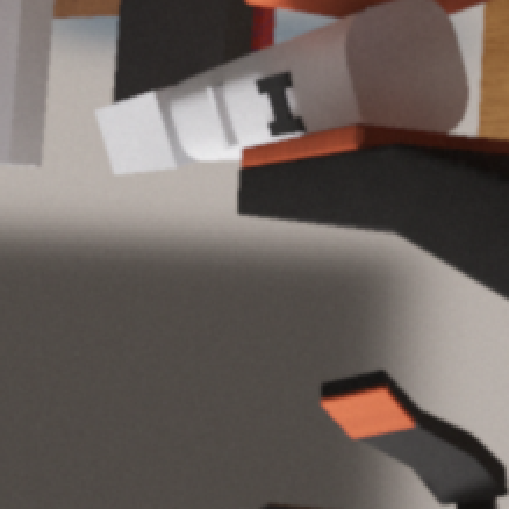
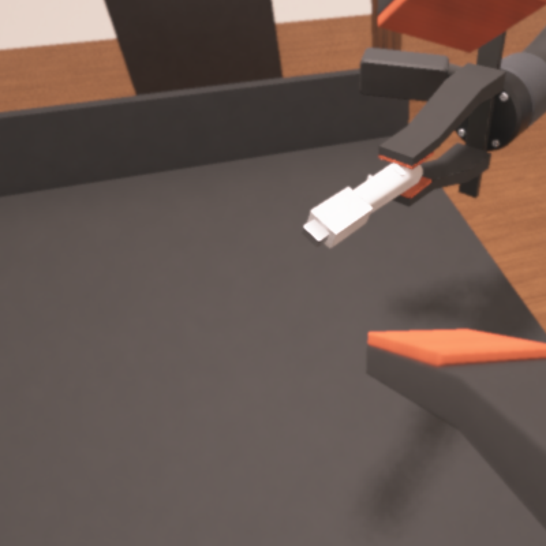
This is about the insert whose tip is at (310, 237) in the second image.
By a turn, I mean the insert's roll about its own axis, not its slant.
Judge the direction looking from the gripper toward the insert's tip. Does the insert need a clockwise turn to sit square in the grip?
Yes
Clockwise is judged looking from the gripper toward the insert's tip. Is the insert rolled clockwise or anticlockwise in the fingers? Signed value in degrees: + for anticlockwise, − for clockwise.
21
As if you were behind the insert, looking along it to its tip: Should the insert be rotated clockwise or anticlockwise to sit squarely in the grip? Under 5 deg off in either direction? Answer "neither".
Clockwise
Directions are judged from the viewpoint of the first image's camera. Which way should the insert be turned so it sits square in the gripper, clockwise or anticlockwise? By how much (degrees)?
21 deg clockwise
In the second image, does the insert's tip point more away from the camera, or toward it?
Toward
